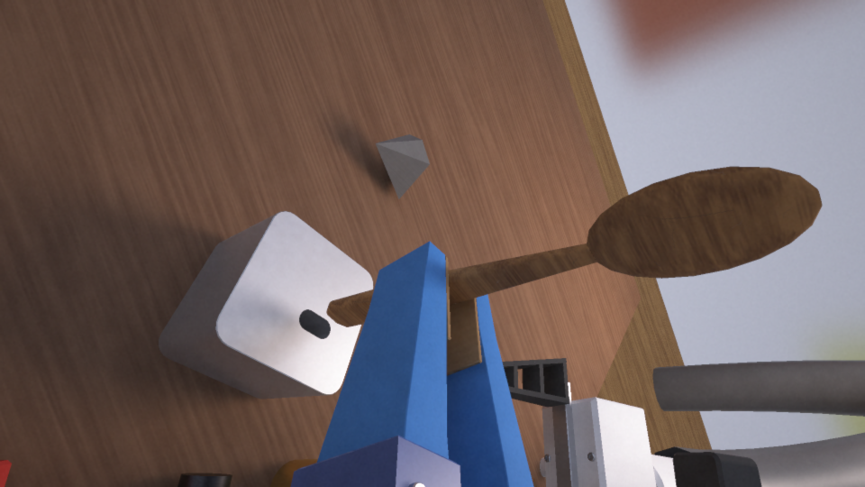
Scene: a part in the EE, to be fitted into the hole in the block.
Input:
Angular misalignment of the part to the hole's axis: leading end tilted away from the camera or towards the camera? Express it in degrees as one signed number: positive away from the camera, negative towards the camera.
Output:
0.6
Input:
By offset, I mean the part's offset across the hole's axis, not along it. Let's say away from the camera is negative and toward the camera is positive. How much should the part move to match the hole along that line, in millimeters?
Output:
+1 mm
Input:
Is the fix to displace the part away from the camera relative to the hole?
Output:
No
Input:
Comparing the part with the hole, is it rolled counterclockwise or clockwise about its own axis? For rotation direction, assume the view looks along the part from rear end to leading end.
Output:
clockwise
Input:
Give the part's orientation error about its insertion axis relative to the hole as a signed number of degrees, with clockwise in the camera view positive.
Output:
9.0°
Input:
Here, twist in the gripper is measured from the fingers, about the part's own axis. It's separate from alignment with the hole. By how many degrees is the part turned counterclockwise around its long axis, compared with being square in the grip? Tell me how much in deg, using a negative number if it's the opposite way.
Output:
-9.2
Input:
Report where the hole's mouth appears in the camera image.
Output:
(315, 324)
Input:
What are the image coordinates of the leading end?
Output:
(334, 315)
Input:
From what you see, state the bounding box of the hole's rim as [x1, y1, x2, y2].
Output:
[299, 309, 330, 339]
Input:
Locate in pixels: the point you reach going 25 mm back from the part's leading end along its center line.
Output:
(381, 304)
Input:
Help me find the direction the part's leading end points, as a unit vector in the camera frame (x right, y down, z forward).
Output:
[-0.77, 0.25, 0.59]
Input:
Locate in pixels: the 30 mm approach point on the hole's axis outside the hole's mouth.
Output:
(369, 312)
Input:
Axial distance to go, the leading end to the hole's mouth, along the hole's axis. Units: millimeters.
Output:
10 mm
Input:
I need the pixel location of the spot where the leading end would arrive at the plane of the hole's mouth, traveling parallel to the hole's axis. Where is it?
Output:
(317, 319)
